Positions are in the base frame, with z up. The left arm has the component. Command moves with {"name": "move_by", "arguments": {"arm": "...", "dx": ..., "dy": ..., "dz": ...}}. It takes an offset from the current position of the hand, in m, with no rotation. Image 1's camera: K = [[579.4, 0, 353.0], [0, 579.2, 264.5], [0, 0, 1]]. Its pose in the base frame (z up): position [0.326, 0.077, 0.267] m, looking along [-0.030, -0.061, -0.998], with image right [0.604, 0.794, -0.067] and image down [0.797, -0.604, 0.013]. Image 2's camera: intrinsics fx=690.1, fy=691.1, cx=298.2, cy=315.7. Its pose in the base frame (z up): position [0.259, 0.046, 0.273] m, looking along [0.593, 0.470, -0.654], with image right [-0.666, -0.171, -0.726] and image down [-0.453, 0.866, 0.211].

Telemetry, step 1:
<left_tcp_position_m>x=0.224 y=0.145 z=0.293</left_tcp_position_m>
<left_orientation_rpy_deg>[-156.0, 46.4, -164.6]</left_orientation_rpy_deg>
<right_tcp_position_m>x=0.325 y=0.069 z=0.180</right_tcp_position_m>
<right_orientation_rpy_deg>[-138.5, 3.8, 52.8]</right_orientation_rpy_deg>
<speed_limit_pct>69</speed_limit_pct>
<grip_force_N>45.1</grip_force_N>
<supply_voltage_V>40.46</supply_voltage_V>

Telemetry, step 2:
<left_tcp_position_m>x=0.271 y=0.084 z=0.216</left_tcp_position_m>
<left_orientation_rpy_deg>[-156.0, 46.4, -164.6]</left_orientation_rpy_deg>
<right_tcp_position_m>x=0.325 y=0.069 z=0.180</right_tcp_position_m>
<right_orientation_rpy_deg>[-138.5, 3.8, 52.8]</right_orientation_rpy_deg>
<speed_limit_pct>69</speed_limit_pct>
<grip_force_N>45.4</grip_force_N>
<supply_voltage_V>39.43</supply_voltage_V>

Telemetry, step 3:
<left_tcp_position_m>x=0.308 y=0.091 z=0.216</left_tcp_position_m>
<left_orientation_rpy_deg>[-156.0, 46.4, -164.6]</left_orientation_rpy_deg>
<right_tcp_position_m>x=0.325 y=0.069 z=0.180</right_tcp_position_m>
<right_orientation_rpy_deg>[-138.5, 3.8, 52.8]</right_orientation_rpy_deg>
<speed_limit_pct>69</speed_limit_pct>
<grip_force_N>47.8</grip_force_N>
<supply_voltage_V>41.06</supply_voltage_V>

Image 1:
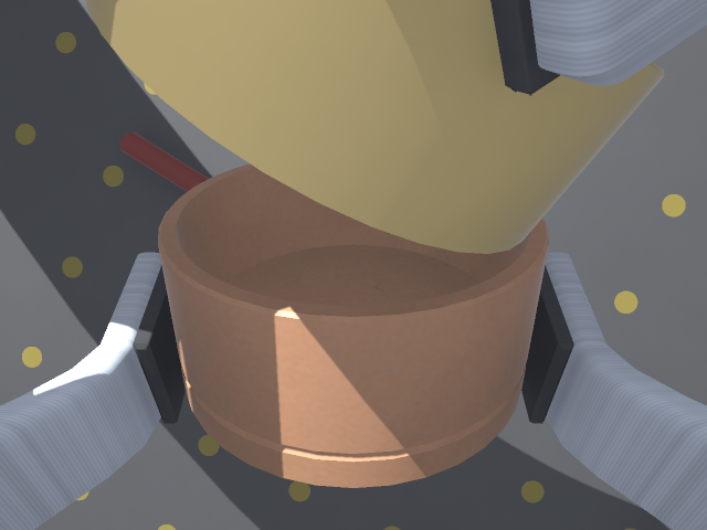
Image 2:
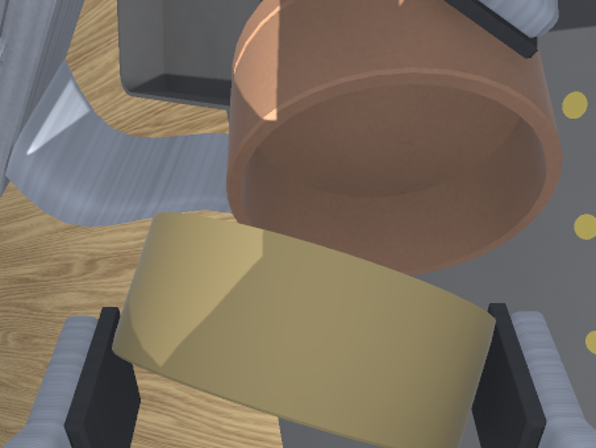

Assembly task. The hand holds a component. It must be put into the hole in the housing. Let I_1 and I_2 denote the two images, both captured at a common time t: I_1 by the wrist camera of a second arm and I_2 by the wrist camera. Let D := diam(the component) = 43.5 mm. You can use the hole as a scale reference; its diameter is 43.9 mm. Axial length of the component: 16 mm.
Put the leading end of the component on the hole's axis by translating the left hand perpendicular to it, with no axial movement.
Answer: {"name": "move_by", "arguments": {"arm": "left", "dx": -0.004, "dy": 0.005, "dz": -0.012}}
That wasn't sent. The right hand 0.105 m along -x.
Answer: {"name": "move_by", "arguments": {"arm": "right", "dx": -0.105, "dy": 0.000, "dz": 0.000}}
